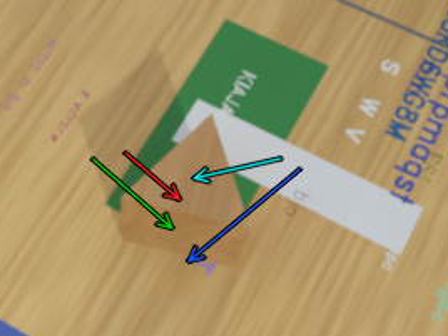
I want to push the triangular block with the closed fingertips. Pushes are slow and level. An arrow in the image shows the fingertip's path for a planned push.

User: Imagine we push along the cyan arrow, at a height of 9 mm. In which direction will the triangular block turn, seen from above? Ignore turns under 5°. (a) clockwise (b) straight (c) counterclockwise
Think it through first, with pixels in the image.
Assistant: The push goes from (280, 158) to (194, 178).
In the image, it goes mostly left.
The center of mass is at (190, 201). Projected to the push's height, it's at (188, 214).
The push's line passes above the center of mass.
Pushing left, above the center of mass, turns it counterclockwise.
Answer: c
